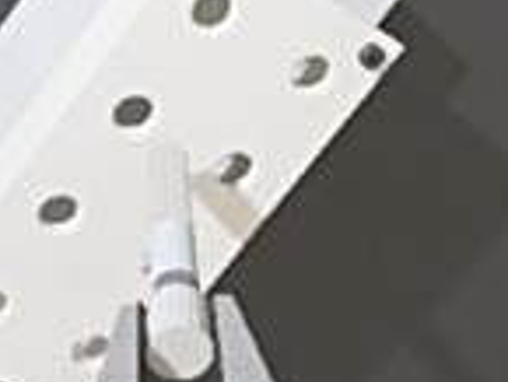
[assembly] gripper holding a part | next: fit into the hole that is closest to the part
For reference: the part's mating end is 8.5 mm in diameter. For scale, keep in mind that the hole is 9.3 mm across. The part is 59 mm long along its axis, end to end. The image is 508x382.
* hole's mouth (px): [135, 115]
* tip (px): [167, 157]
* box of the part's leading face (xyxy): [149, 141, 185, 172]
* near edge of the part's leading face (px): [162, 142]
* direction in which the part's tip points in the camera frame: [-0.06, -0.36, 0.93]
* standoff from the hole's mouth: 0.009 m
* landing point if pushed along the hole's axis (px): [160, 136]
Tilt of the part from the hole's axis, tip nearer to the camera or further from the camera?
further
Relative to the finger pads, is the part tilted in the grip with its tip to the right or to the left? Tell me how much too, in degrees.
0°
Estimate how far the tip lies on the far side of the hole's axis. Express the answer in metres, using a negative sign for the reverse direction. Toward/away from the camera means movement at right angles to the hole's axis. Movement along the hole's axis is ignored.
0.007
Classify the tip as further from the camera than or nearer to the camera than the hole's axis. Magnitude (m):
further, 0.007 m
